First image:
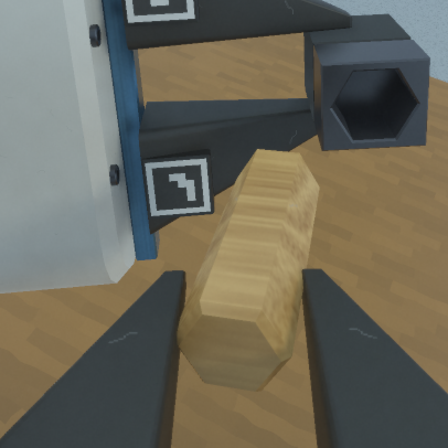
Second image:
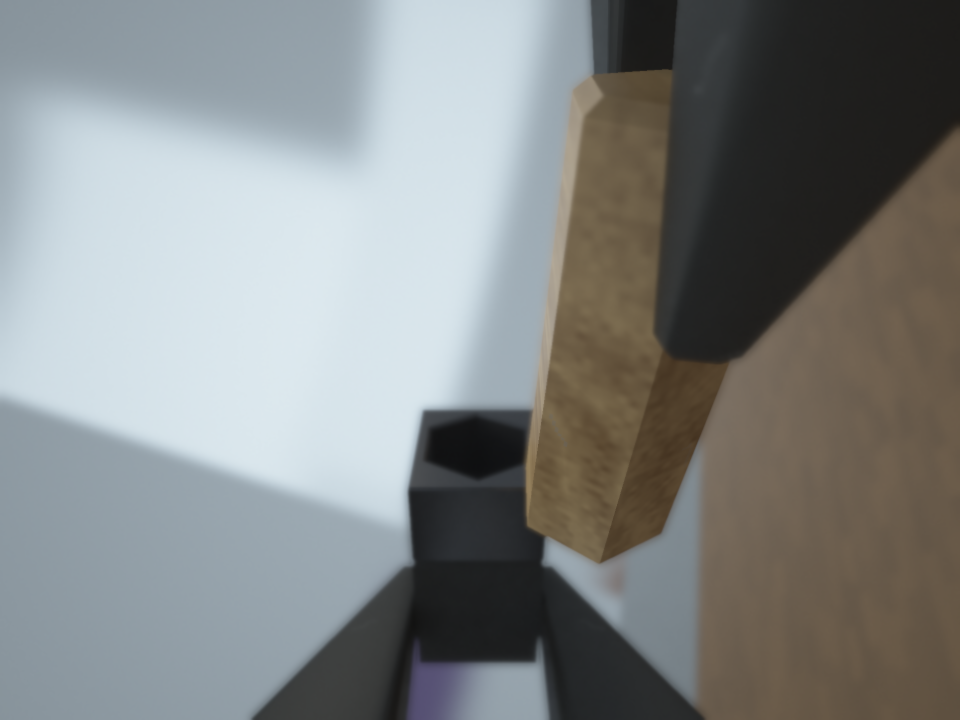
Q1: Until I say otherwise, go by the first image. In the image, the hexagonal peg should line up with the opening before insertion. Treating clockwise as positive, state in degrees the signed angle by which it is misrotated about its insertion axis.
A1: +3°
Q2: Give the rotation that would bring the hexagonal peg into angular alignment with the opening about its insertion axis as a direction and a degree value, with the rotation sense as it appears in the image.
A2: anticlockwise 3 deg
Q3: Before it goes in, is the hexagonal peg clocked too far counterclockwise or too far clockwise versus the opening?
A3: clockwise
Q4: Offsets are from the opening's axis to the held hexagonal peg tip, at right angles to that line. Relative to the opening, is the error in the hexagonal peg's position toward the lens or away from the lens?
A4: Away from the lens
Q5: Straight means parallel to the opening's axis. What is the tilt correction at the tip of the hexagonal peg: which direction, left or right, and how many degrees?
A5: Left, 12°
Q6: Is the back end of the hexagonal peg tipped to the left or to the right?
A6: left
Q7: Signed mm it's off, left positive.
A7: 24.3 mm
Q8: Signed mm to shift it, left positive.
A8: -24.3 mm
